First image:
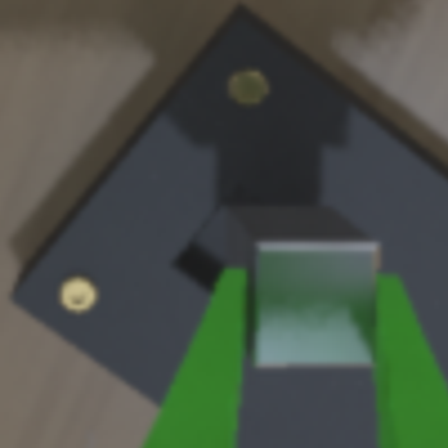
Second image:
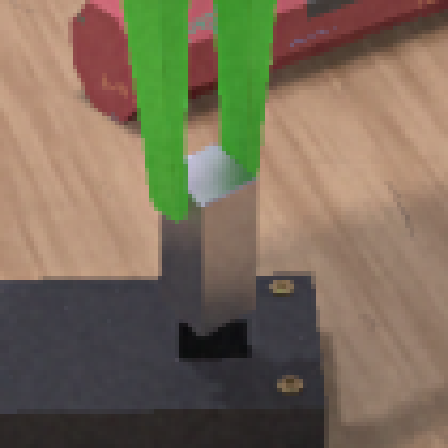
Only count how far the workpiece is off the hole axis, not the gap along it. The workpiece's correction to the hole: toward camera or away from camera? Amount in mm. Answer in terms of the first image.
Away from camera, 2.6 mm.
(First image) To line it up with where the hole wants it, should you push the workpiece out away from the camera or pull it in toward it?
Push out
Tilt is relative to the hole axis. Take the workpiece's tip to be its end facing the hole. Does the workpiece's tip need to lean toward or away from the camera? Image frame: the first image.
It needs to lean toward the camera.
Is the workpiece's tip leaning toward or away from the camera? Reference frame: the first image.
It's leaning away from the camera.
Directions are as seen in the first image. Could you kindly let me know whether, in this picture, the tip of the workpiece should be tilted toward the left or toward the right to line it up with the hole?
The tip should be tilted toward the right.
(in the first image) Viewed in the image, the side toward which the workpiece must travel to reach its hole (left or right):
Left
